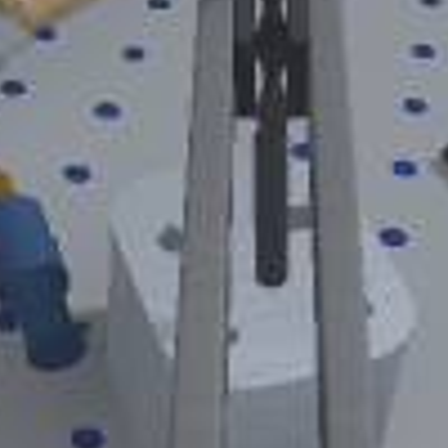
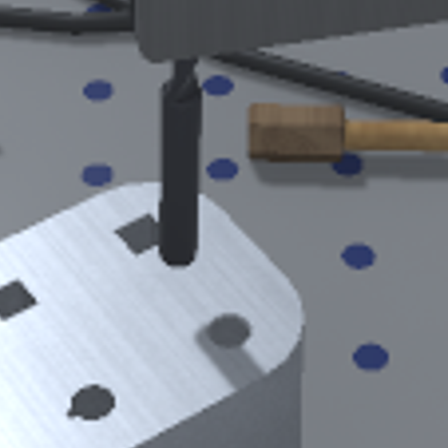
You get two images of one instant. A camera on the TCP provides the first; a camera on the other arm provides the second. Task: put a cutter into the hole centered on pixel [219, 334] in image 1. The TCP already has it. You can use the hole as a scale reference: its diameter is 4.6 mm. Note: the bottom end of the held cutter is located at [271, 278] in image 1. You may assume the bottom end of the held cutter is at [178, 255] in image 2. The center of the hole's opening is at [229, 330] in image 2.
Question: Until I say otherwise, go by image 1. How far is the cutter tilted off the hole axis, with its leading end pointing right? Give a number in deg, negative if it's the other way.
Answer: 5
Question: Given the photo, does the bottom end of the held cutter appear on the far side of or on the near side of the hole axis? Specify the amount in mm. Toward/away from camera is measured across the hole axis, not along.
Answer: 4.8 mm to the far side
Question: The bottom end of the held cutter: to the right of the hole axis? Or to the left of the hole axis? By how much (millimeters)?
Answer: 5.8 mm right
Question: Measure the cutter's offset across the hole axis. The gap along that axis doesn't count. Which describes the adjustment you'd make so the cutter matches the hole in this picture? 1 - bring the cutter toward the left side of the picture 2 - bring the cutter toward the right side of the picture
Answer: 1
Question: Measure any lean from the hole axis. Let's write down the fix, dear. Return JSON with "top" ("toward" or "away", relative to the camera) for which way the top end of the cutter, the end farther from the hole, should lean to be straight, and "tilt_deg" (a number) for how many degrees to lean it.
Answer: {"top": "away", "tilt_deg": 2}
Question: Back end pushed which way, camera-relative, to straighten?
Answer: Away from the camera.
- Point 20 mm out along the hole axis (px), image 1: [230, 233]
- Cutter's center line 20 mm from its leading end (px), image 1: [271, 174]
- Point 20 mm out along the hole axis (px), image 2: [225, 207]
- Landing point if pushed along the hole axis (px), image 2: [180, 298]
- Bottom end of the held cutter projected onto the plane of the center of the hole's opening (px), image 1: [266, 313]
